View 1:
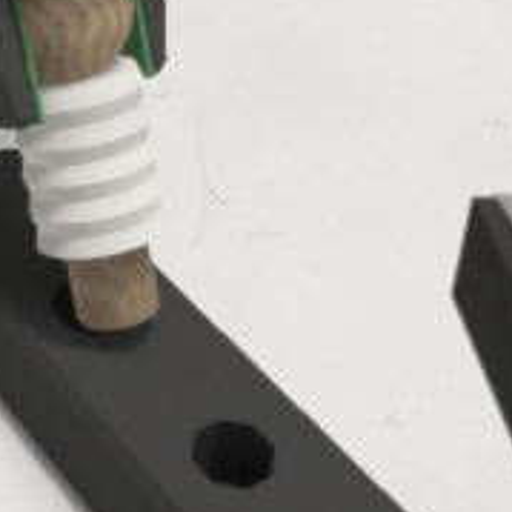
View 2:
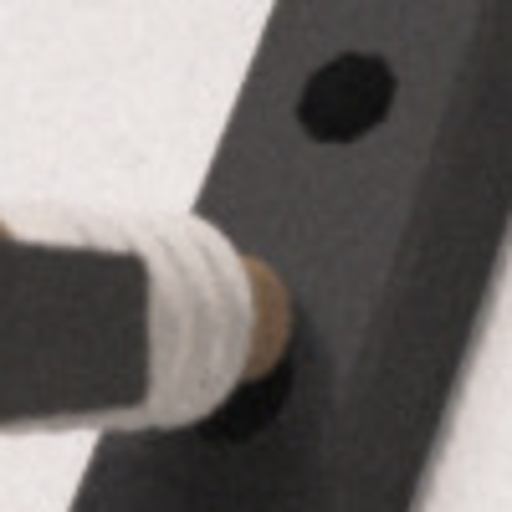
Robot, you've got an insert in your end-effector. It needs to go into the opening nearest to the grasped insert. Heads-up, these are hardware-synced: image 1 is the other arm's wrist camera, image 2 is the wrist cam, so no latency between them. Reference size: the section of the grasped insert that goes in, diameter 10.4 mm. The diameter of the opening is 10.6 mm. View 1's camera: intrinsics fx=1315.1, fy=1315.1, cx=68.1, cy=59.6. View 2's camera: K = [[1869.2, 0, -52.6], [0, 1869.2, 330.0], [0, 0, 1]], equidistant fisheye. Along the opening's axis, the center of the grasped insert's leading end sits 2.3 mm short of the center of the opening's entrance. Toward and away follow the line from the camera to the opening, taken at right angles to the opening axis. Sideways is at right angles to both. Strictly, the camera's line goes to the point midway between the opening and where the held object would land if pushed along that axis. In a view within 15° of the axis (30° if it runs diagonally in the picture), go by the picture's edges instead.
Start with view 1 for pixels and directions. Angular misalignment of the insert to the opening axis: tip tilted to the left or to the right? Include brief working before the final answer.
Tip at (119, 312)
30 mm back along its center line: (73, 83)
If it were straight, that would be at (144, 121)
The difference has a component of 76.8 px to the left
At about 8.63 px/mm, that's 76.8 / 8.63 = 8.9 mm
Its back end leans asin(8.9 / 30) = 17° that way, so its tip points to the right
Final answer: right

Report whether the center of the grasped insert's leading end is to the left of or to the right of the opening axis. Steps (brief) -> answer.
Tip at (119, 312), opening at (92, 303)
Gap along the axis ≈ 2.3 mm
Pushed straight in, it lands at (117, 325)
Its miss has a component of 27.7 px to the right
Scale that way ≈ 7.89 px/mm
Offset = 27.7 / 7.89 = 3.5 mm
Final answer: right

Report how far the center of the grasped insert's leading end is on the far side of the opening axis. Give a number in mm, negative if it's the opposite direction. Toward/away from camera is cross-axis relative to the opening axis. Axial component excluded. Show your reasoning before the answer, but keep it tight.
View 1: tip at (119, 312), opening at (92, 303)
View 2: tip at (239, 318), opening at (236, 383)
Let g be the gap along the axis, d the offset away from view 1's camera, and s the offset to the right in view 1
s ≈ 3.5 mm
In view 1 it looks -0.7 mm out along the axis: 0.71 g + 0.71 d - 0.01 s = -0.7
In view 2 it looks -4.0 mm across the axis (down is positive): 0.97 d - 0.24 s = -4.0
Solving: g = 2.3 mm, d = -3.3 mm
Final answer: -3.3

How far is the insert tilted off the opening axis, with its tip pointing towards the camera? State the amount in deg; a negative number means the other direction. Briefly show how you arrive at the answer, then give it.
If it were straight, the insert would be seen about 45° from end-on
It's seen about 66° from end-on
Its back end leans 66 - 45 = 21° further from the camera, so its tip points nearer to the camera
Final answer: 21

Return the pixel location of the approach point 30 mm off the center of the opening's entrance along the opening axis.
(114, 116)

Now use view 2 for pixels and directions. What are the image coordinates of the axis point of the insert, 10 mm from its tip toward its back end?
(168, 318)

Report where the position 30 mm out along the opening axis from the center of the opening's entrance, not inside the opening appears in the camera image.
(45, 202)

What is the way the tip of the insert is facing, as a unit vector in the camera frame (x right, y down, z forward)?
[0.67, 0.00, 0.74]

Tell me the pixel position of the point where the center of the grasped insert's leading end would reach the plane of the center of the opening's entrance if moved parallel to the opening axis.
(252, 331)

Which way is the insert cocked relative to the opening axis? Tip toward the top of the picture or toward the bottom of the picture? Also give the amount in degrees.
23° up

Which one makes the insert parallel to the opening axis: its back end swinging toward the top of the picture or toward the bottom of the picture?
up
